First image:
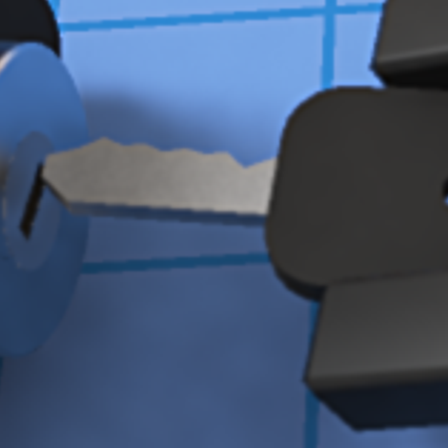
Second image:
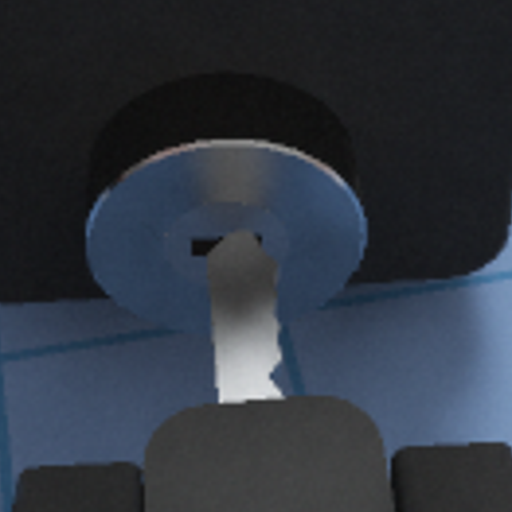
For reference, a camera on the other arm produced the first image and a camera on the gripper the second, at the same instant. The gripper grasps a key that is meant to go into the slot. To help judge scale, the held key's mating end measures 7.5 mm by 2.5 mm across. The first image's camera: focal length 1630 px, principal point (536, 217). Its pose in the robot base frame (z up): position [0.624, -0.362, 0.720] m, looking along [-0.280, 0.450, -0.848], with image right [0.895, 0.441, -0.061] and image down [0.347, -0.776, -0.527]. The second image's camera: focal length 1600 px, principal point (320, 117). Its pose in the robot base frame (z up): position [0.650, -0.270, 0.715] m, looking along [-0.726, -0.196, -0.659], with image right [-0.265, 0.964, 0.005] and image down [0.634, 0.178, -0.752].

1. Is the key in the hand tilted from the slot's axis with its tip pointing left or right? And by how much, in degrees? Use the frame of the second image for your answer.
left, 2°
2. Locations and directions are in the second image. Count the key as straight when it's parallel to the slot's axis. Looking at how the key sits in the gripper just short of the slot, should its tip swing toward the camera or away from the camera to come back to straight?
Its tip should swing 4° away from the camera.
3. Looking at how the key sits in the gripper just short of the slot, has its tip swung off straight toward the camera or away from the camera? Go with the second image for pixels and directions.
Its tip has swung 4° toward the camera.
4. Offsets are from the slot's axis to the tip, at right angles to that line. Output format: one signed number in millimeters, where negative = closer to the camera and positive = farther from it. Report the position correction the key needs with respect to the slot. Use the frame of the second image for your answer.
2.9
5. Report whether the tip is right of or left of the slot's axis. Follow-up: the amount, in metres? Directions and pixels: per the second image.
right, 0.0015 m
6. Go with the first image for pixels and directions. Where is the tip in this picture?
(47, 172)
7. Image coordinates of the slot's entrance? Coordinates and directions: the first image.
(33, 200)
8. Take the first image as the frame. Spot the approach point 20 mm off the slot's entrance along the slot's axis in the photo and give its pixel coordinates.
(234, 212)
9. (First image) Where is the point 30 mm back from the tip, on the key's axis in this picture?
(358, 192)
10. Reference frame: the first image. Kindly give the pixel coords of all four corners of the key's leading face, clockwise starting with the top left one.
(47, 155), (53, 170), (48, 189), (41, 175)
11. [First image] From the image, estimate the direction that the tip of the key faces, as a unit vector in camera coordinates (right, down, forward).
[-1.00, -0.06, 0.03]
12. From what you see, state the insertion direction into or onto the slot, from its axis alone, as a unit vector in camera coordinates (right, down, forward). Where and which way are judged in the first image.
[-0.99, -0.06, 0.11]
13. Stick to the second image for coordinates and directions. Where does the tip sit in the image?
(240, 239)
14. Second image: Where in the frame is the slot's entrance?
(226, 245)
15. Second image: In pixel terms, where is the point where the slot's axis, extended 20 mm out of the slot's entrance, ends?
(234, 389)
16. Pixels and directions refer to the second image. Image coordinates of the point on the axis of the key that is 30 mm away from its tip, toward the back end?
(266, 480)
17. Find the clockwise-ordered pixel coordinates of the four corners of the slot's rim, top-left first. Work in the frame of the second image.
(190, 238), (261, 234), (262, 252), (191, 256)
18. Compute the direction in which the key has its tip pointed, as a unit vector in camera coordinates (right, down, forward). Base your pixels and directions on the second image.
[-0.12, -0.70, 0.70]
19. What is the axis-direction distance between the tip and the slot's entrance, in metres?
0.0020 m
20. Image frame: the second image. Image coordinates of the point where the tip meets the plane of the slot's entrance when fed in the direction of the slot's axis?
(239, 225)
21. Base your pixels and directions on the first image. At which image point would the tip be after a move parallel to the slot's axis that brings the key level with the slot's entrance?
(27, 171)
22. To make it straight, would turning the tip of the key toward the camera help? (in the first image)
No
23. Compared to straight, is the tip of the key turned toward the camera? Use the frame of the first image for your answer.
Yes
